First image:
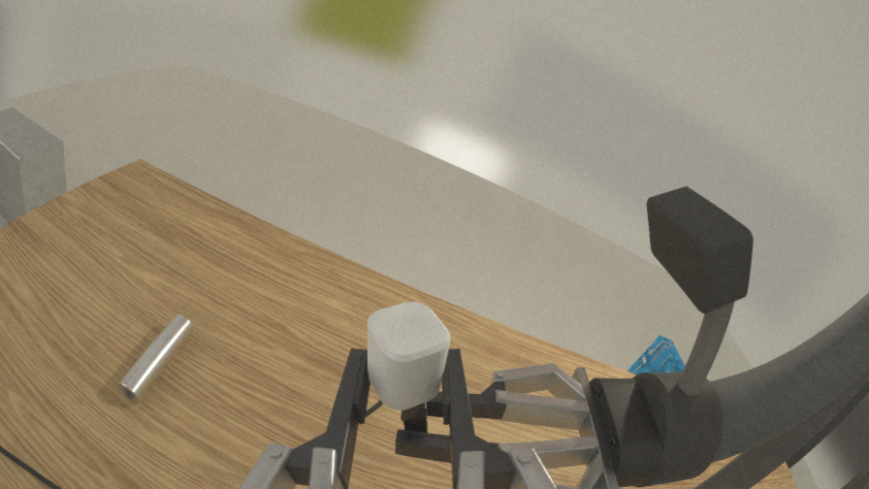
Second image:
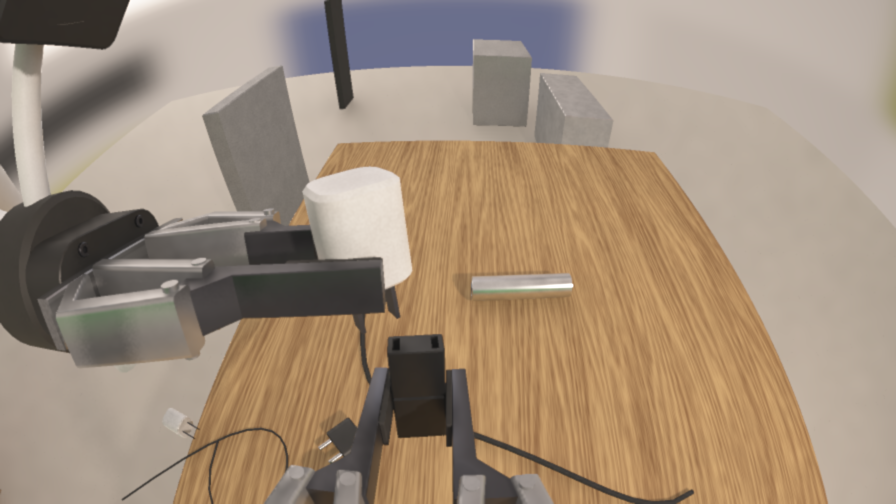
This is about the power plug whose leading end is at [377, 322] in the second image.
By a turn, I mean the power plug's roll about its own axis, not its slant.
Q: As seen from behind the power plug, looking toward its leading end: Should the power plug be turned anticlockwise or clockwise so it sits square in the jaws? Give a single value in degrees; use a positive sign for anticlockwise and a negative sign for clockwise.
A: -29.5
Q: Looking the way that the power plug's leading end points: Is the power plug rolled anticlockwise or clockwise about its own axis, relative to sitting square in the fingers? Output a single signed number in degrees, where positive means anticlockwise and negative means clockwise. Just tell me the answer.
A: 29.5
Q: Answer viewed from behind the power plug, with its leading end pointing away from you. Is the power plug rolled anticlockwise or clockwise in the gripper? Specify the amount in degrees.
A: Anticlockwise, 29.5 degrees
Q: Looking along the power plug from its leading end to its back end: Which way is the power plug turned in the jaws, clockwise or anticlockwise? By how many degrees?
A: Clockwise, 29.5 degrees
